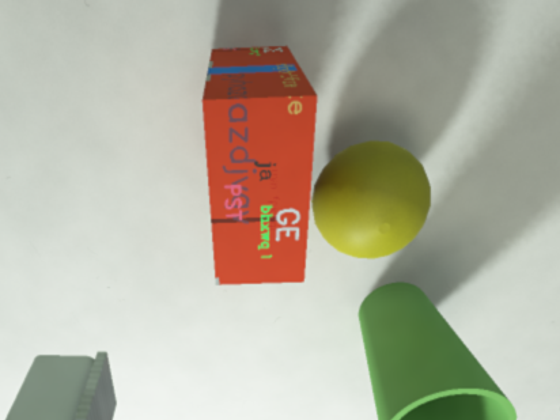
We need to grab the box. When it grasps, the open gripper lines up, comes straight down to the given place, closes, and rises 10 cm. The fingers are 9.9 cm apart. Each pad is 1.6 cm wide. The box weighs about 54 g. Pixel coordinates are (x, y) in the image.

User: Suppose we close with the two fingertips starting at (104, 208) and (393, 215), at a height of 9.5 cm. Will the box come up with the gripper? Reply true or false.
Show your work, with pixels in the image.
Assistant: Way in: clear.
Between the pads: nothing. They close 0.3 cm short of it.
Answer: false
